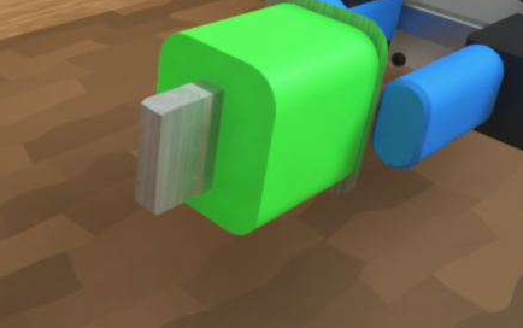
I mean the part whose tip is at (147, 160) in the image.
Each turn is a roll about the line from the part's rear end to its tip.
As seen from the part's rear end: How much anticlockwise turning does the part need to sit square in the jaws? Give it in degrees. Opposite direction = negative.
-1
